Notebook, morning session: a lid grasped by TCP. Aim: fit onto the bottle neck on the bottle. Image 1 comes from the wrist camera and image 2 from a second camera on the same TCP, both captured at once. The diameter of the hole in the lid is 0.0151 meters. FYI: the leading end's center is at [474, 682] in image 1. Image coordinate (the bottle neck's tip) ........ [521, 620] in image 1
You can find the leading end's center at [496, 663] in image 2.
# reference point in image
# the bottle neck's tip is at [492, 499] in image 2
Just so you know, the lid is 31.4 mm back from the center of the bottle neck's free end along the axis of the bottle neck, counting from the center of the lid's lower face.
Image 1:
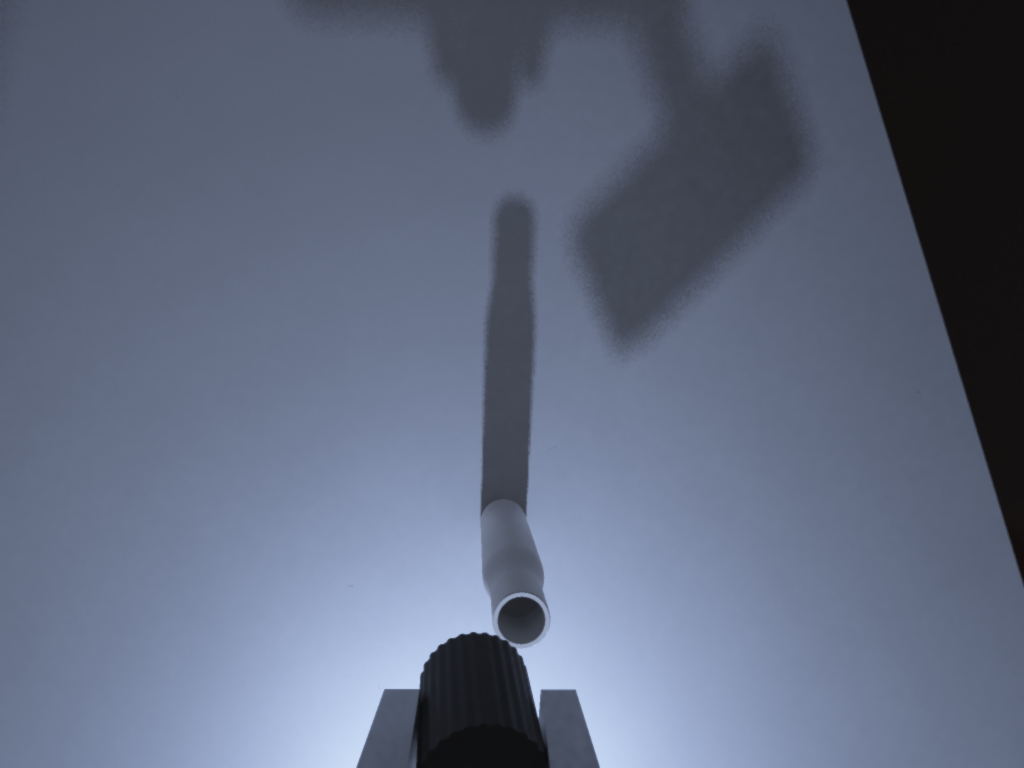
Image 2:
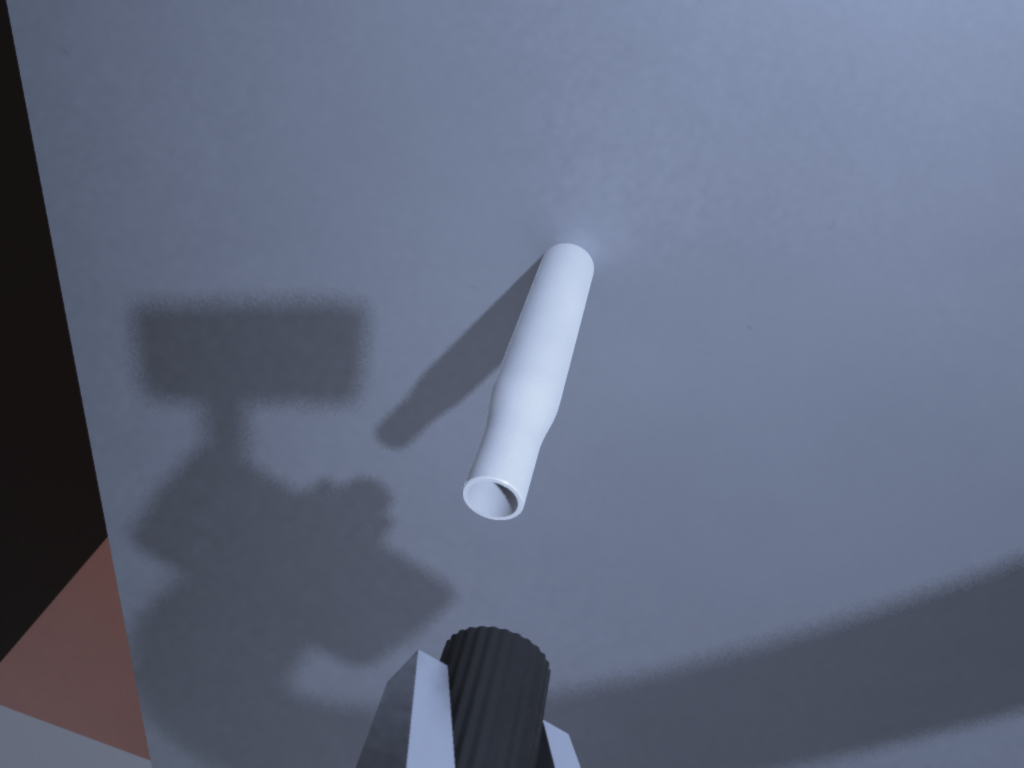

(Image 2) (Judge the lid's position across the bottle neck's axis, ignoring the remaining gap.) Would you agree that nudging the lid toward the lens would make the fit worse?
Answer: No

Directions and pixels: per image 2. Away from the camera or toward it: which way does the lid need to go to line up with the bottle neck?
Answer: toward
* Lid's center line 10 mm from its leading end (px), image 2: [484, 714]
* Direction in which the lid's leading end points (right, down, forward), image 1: [-0.11, -0.15, 0.98]

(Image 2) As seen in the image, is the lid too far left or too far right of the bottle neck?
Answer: Too far right

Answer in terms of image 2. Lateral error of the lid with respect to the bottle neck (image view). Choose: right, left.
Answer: Right
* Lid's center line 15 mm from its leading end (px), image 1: [479, 737]

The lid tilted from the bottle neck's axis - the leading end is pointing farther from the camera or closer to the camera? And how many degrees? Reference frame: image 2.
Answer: 8° farther

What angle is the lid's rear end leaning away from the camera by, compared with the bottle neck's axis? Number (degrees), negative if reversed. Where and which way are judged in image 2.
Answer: -8
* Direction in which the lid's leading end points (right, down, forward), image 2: [0.19, -0.51, 0.84]
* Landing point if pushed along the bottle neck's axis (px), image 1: [474, 618]
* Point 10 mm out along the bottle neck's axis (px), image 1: [524, 637]
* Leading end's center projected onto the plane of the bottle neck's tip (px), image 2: [530, 527]

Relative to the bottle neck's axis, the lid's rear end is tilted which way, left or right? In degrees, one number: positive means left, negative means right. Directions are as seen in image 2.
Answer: 0

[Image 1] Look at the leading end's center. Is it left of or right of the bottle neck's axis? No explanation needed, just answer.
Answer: Left

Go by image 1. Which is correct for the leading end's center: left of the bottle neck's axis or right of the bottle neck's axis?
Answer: Left
